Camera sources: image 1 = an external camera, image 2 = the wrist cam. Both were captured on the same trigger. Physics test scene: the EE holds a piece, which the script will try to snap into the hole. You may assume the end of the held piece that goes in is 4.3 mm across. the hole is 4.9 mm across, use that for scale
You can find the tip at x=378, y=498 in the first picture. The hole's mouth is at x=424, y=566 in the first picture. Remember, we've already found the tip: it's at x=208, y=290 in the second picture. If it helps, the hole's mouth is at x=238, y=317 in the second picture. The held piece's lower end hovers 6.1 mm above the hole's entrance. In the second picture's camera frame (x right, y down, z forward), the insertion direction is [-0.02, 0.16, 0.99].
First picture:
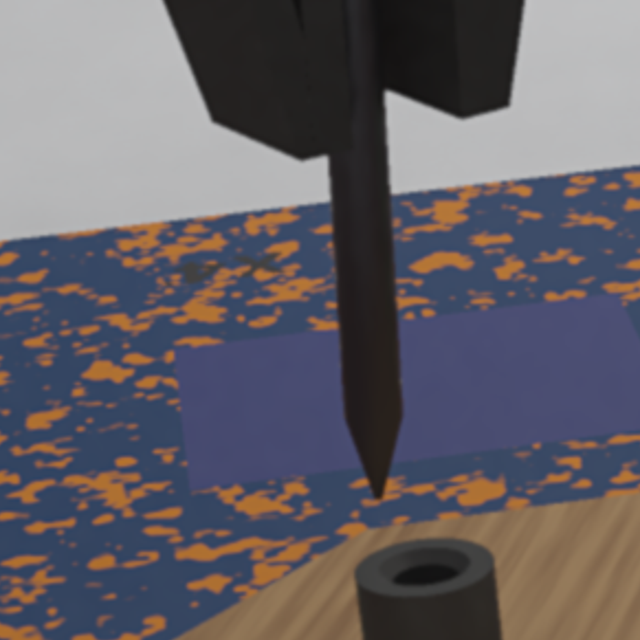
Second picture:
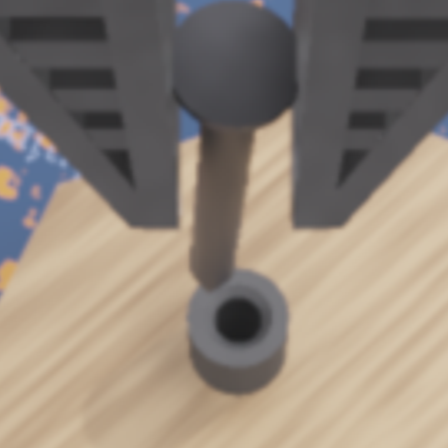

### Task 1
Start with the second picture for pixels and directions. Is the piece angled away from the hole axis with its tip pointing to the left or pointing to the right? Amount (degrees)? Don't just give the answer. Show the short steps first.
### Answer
Tip at x=208, y=290
30 mm back along its center line: x=225, y=153
If it were straight, that would be at x=201, y=152
The difference has a component of 23.5 px to the right
At about 12.98 px/mm, that's 23.5 / 12.98 = 1.8 mm
Its tail end leans asin(1.8 / 30) = 3° that way, so its tip points to the left
=> 3° left
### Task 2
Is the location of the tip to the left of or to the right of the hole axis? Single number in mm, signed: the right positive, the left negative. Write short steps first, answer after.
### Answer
Tip at x=208, y=290, hole at x=238, y=317
Gap along the axis ≈ 6.1 mm
Pushed straight in, it lands at x=210, y=312
Its miss has a component of 27.9 px to the left
Scale that way ≈ 10.12 px/mm
Offset = 27.9 / 10.12 = 2.8 mm
=> -2.8
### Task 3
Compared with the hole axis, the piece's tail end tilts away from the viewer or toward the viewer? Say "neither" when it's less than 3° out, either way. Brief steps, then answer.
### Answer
If it were straight, the piece would be seen about 20° from end-on
It's seen about 20° from end-on
Its tail end leans 20 - 20 = 0°
=> neither
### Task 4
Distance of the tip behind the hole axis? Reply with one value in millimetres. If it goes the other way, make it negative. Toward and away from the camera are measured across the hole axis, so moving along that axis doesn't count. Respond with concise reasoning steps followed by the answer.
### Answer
The second picture: tip at x=208, y=290, hole at x=238, y=317
The first picture: tip at x=378, y=498, hole at x=424, y=566
Let g be the gap along the axis, d the offset away from the second picture's camera, and s the offset to the right in the second picture
s ≈ -2.8 mm
In the second picture it looks 2.5 mm out along the axis: 0.33 g + 0.94 d + 0.02 s = 2.5
In the first picture it looks 5.2 mm out along the axis: 0.91 g + 0.35 d + 0.2 s = 5.2
Solving: g = 6.1 mm, d = 0.6 mm
=> 0.6
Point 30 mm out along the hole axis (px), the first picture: x=379, y=175
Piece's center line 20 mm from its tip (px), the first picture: x=362, y=232
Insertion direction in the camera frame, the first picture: [0.05, 0.91, 0.41]
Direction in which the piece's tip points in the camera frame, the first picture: [0.00, 0.93, 0.37]
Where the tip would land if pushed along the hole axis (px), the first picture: x=387, y=575
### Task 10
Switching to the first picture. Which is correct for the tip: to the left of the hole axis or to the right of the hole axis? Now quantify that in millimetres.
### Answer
2.7 mm left
